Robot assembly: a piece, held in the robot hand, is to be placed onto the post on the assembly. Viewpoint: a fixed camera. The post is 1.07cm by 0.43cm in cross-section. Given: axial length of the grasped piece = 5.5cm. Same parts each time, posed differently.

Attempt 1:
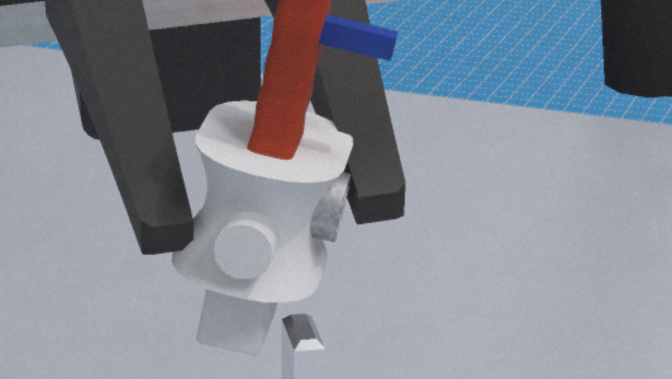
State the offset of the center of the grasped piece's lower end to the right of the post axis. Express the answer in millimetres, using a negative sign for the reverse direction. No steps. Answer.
-9.2

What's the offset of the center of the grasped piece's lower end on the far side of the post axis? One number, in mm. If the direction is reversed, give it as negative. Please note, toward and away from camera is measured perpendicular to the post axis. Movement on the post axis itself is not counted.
-2.2
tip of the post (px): x=303, y=326
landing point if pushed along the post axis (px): x=236, y=333

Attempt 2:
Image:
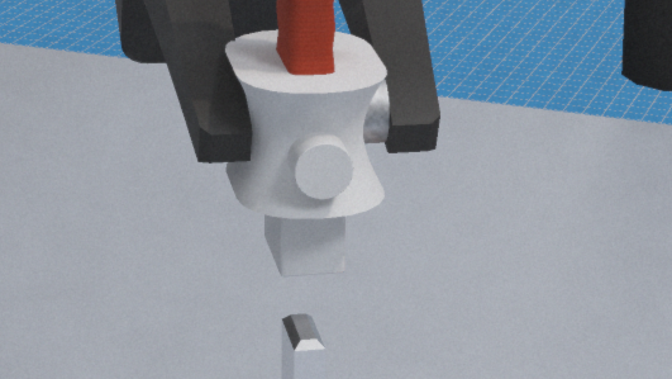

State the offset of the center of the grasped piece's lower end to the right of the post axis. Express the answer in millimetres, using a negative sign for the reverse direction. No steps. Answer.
0.0

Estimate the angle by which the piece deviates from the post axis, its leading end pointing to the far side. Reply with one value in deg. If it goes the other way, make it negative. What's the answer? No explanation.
0

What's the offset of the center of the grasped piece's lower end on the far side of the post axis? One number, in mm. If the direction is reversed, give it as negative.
0.0
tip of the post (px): x=303, y=326
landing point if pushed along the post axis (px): x=303, y=326

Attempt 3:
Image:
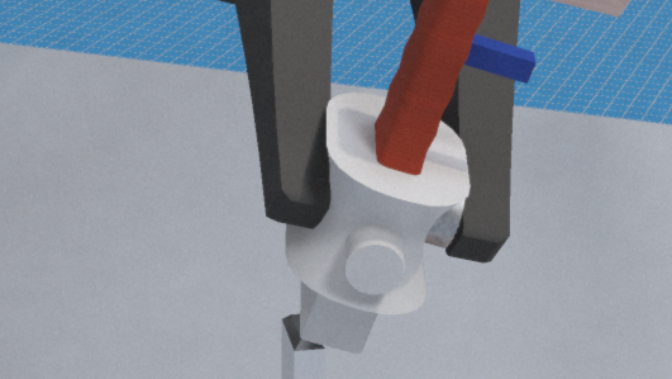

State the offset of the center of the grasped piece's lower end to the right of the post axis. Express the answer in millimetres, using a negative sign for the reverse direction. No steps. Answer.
3.7

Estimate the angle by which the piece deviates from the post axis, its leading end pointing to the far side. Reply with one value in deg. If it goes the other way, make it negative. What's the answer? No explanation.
8

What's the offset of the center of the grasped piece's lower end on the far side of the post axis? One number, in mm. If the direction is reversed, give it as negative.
-2.3
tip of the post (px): x=303, y=326
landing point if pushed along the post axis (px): x=329, y=333

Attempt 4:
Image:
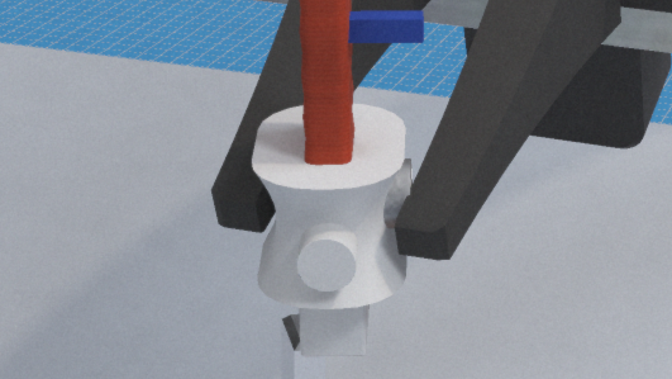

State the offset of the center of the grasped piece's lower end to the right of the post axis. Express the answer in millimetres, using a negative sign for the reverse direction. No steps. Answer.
4.5

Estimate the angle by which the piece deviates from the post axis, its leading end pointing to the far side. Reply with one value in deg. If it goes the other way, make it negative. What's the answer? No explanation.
4

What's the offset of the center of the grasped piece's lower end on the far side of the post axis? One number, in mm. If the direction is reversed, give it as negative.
-2.9
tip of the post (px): x=303, y=326
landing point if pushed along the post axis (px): x=335, y=335

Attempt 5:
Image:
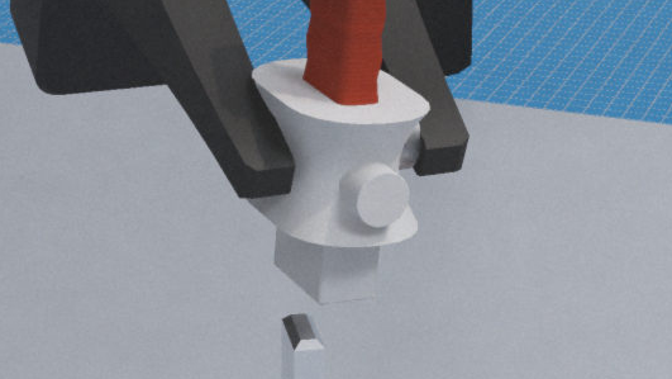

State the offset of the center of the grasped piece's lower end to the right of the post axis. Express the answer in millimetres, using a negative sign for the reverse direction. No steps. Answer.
2.8

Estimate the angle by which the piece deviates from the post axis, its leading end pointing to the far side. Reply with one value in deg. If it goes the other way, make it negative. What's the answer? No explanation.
-1

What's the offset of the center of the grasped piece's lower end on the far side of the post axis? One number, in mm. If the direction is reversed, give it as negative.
1.7
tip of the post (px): x=303, y=326
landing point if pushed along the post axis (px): x=323, y=321

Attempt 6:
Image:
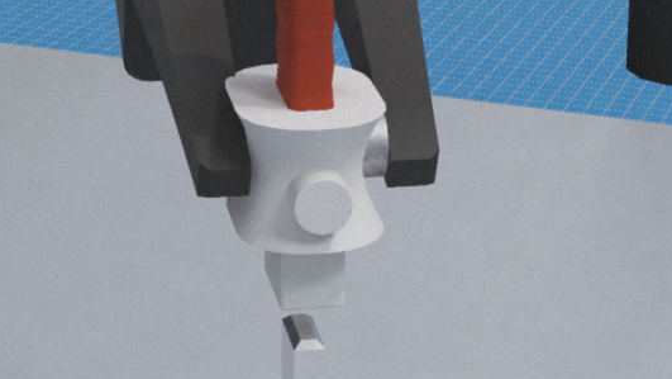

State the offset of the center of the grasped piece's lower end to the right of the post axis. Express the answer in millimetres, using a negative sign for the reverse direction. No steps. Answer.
0.0

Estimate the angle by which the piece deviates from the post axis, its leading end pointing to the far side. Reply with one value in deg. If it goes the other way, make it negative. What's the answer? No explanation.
0

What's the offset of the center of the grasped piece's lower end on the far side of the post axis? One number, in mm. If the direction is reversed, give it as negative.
0.1
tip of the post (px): x=303, y=326
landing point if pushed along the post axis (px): x=303, y=326
